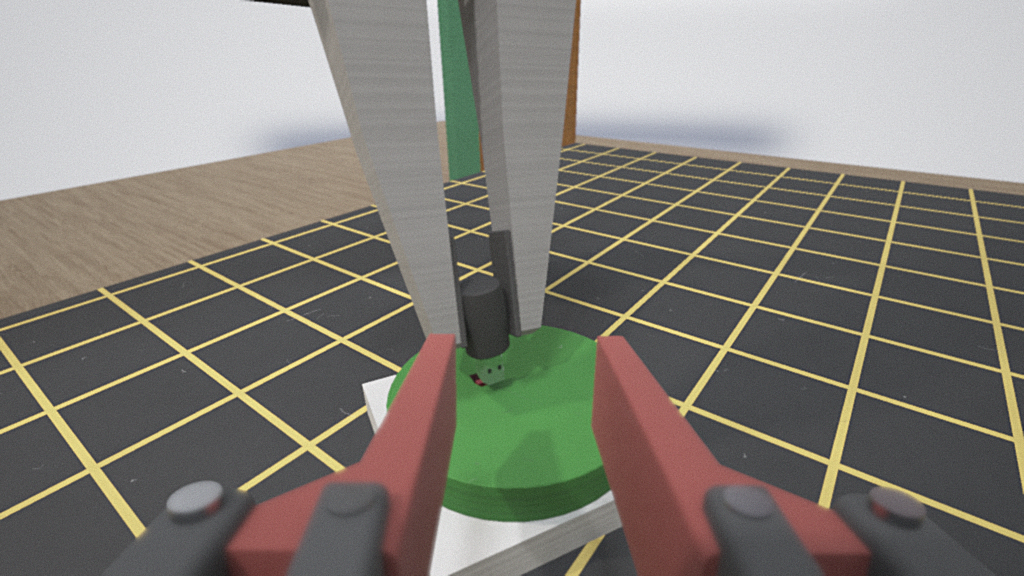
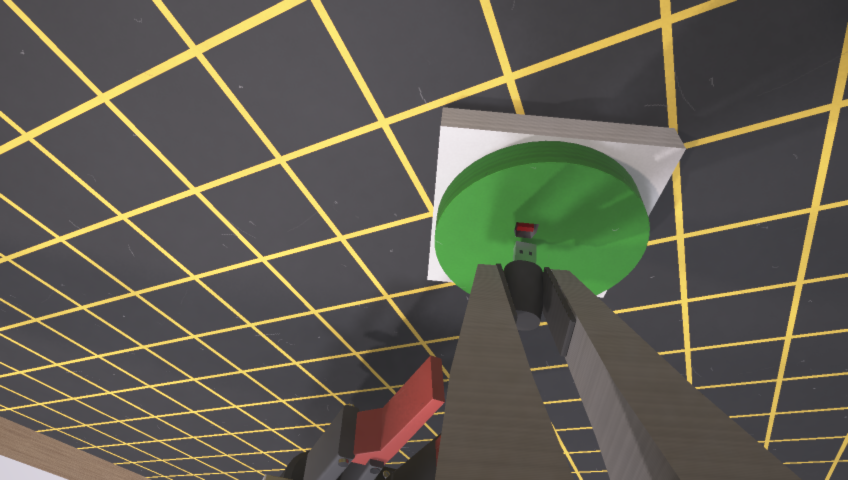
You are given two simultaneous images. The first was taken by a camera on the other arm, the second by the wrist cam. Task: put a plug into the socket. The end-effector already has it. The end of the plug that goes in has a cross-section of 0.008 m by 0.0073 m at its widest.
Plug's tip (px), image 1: (492,376)
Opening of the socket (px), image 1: (484,378)
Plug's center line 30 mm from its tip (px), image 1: (480,299)
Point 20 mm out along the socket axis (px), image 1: (482,328)
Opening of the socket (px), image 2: (525,230)
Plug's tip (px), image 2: (524,248)
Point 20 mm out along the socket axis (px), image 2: (529,268)
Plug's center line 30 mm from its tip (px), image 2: (521,309)
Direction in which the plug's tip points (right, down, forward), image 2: [0.19, -0.70, 0.69]
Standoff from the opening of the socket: 0.42 cm
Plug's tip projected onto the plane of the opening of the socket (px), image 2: (523,240)
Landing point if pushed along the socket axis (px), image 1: (492,387)
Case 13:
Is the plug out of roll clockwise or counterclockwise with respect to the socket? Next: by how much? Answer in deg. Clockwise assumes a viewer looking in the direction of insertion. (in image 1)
Clockwise, 1°
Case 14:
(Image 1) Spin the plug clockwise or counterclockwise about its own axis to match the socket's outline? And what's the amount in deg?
Counterclockwise, 1°
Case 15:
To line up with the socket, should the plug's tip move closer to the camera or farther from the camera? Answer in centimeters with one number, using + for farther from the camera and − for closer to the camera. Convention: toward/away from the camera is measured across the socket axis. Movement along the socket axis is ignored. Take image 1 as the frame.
0.53
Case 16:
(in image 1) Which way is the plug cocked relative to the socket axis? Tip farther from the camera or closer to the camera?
Farther
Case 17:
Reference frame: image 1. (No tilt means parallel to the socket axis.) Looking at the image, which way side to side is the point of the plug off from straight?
Right
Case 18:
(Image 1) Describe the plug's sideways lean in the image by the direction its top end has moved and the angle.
Left, 5°
